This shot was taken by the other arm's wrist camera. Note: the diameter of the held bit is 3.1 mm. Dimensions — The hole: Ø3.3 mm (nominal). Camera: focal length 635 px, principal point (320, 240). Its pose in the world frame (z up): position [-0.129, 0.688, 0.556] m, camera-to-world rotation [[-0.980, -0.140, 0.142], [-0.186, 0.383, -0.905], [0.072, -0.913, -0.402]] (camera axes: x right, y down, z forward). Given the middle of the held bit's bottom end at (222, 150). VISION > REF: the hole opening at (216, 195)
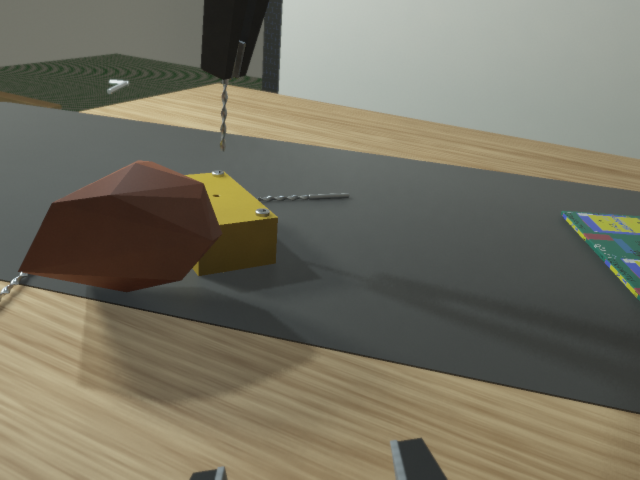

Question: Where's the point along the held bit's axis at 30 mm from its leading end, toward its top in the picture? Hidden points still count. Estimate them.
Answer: (224, 89)

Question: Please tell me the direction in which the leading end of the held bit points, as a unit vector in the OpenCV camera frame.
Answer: [-0.09, 0.93, 0.37]

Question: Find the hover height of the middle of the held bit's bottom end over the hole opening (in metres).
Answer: 0.0221 m

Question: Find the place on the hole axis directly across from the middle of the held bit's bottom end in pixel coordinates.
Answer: (216, 152)

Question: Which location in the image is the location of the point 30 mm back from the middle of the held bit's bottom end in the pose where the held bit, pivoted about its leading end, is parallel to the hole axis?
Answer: (223, 89)

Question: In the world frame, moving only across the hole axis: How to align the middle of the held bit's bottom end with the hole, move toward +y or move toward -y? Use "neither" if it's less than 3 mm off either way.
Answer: +y

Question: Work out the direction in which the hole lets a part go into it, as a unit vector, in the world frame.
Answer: [0.00, 0.00, -1.00]

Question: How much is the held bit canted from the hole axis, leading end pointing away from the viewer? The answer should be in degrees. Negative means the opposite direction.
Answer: -2.0

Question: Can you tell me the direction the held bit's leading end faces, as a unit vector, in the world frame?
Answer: [0.01, 0.04, -1.00]

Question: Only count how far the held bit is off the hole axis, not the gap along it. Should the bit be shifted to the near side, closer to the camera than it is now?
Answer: Yes

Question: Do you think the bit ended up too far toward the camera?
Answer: No

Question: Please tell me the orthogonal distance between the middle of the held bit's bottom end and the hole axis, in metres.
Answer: 0.0047 m

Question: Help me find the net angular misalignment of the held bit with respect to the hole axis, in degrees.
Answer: 2.5 degrees
